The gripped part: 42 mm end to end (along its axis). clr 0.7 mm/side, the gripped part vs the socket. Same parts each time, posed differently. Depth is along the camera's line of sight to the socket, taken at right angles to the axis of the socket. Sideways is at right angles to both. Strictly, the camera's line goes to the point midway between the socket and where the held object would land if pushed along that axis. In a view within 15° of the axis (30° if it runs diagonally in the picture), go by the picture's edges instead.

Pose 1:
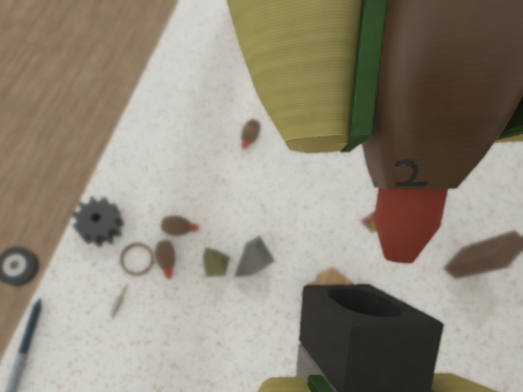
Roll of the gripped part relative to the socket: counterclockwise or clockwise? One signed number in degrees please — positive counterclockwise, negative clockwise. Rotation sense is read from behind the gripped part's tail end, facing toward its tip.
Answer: -23
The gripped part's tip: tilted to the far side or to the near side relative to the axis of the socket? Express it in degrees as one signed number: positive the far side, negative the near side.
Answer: 0
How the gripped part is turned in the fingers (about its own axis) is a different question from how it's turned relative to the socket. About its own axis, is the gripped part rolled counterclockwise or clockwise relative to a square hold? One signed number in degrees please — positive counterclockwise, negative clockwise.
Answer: 0
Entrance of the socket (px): (362, 299)

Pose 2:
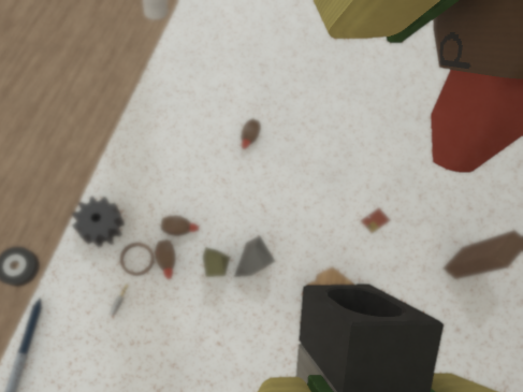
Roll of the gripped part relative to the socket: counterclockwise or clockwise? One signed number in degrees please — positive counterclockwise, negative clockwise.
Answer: 0
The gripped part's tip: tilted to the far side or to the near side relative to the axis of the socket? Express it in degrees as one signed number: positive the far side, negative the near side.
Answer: 21
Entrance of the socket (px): (362, 299)

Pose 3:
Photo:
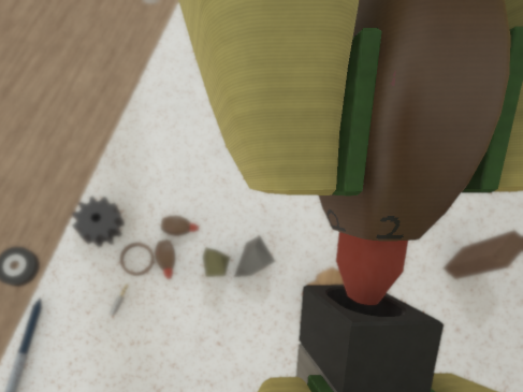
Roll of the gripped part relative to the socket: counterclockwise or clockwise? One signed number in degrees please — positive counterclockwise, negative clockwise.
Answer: 0
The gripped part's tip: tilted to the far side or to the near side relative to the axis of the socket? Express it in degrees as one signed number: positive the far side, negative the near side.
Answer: 0
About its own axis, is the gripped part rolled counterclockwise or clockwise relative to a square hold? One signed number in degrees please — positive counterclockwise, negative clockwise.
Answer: 0
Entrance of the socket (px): (362, 299)
